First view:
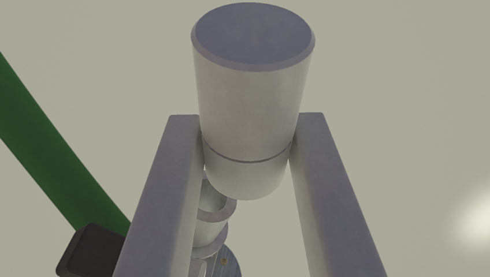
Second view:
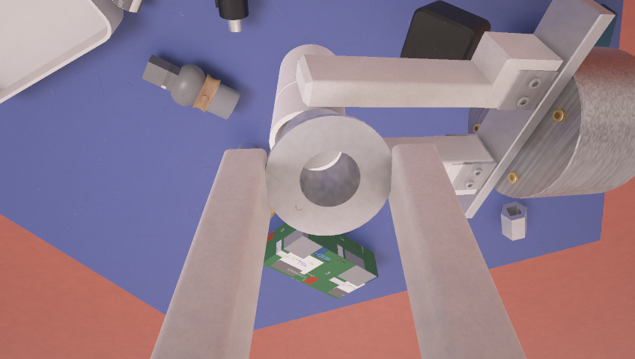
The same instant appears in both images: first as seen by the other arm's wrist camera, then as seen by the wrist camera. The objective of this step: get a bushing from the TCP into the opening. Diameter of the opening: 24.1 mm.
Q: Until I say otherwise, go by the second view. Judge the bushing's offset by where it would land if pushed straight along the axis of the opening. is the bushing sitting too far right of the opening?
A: yes

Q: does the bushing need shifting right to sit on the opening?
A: no

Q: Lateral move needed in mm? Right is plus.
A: -3.1 mm

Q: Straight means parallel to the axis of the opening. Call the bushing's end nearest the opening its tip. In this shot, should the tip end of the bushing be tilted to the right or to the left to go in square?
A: It should be tilted to the right.

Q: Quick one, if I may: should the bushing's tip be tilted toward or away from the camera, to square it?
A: Toward

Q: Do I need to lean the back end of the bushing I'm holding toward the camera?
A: No.

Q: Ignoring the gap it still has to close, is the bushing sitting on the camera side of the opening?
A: Yes

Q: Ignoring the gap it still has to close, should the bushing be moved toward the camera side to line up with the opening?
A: No
